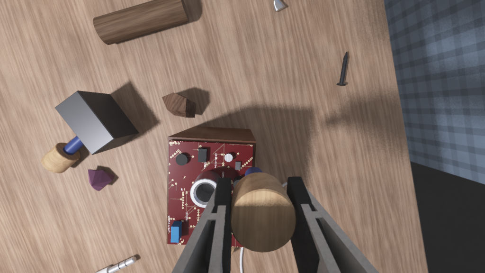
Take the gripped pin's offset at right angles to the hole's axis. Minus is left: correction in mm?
-25 mm

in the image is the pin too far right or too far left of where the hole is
too far right

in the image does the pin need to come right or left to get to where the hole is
left

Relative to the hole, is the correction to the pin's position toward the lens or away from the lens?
Away from the lens
